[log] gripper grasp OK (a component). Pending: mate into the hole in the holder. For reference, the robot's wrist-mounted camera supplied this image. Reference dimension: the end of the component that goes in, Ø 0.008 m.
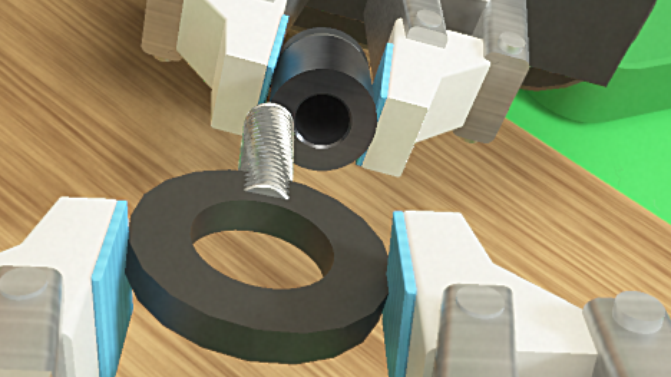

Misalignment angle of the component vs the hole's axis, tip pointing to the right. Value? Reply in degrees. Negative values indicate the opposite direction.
-1
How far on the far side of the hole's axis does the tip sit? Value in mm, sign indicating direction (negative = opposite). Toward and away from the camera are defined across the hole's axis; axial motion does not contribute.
0.6
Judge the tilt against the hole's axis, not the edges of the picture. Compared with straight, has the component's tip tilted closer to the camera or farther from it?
Closer to the camera.
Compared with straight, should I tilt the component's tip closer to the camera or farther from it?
Farther from the camera.
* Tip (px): (269, 124)
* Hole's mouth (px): (322, 121)
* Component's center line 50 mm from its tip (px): (252, 336)
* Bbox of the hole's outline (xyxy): [294, 95, 349, 146]
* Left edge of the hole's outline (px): (294, 119)
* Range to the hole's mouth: 14.3 cm
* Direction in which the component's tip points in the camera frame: [0.03, -0.48, 0.88]
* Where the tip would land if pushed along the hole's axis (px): (269, 121)
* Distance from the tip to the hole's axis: 8.3 mm
